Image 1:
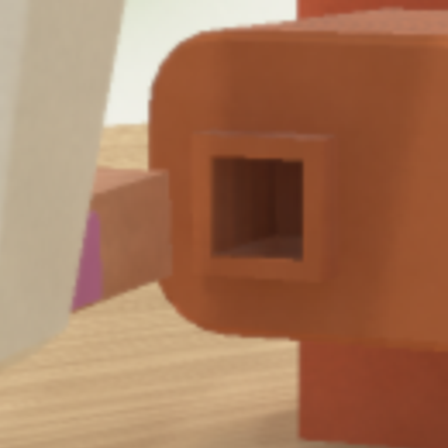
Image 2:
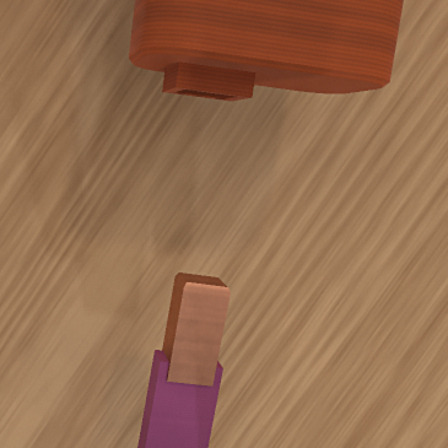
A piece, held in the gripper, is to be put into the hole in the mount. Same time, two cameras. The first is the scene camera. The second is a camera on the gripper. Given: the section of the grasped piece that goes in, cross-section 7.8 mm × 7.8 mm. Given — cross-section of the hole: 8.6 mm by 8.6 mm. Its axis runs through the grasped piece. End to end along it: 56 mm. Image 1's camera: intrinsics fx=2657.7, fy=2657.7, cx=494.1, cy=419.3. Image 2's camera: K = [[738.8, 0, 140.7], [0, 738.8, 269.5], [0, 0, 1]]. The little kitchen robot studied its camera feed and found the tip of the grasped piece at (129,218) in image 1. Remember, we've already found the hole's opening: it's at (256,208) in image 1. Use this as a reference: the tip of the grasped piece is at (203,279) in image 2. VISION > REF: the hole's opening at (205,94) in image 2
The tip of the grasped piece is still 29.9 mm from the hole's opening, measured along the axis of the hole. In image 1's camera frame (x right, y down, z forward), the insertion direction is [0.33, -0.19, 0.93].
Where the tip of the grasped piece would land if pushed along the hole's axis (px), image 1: (288,177)

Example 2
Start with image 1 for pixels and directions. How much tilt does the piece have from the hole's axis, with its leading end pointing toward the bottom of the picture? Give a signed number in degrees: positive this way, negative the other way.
-2
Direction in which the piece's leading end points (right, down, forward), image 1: [0.36, -0.23, 0.90]
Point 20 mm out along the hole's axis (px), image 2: (189,216)
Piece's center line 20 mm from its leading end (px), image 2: (182,392)
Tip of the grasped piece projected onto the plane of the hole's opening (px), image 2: (227,96)
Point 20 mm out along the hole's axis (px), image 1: (152,236)

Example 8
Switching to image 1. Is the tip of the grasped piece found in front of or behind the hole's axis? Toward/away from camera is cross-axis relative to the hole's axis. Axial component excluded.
In front

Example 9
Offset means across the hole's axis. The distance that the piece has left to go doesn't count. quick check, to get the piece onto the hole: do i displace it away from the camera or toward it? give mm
away from the camera, 4 mm
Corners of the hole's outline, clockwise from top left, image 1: (210,156), (302,160), (302,260), (211,254)
